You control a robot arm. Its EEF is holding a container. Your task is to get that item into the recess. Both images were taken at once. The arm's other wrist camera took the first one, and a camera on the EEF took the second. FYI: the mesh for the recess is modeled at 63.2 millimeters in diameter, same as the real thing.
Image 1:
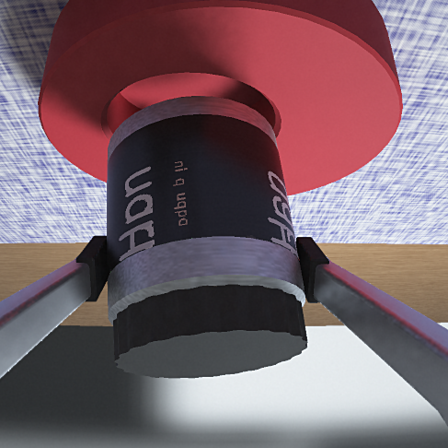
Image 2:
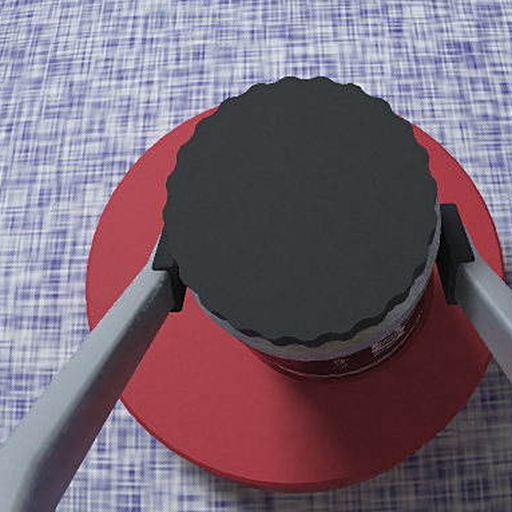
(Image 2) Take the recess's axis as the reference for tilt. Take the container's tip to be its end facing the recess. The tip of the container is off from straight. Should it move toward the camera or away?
toward
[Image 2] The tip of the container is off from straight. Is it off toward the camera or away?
away
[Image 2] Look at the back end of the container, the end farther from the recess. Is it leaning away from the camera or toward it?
Toward it
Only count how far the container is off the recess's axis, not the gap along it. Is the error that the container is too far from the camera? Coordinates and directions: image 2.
No
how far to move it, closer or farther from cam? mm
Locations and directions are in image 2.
farther, 3.4 mm
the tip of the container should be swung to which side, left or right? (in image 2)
left
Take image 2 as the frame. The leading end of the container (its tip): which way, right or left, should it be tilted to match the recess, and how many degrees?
Left, 5°
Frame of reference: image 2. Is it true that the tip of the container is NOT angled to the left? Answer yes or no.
yes
